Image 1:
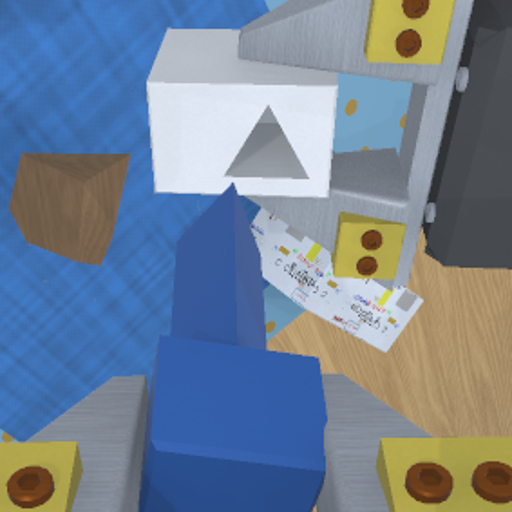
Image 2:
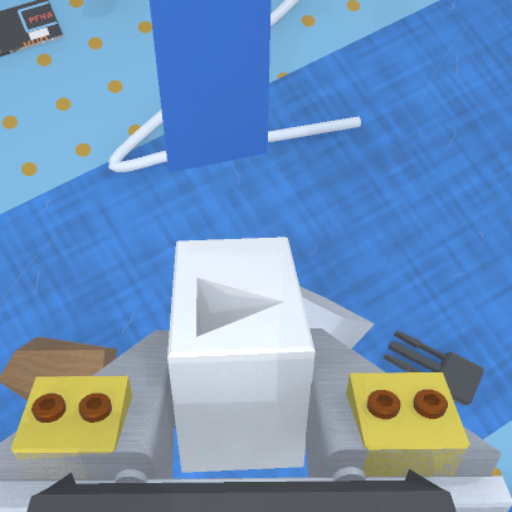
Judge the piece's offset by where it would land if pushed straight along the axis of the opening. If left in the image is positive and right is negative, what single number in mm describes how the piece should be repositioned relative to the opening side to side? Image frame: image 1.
-7.6 mm
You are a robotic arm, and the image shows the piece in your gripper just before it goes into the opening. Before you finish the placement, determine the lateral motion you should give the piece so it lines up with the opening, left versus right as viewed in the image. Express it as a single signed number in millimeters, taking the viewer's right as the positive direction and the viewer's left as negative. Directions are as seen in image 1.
+7.6 mm
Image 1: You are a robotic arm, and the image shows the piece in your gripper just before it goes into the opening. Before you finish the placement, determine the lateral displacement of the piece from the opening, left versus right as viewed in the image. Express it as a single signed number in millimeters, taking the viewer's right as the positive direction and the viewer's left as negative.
-7.6 mm
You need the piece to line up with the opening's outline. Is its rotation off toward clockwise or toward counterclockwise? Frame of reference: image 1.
It's off toward clockwise.
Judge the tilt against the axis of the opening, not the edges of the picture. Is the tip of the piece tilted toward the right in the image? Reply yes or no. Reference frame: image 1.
no
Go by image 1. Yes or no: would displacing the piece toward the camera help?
Yes
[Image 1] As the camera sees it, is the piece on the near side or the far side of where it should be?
the far side
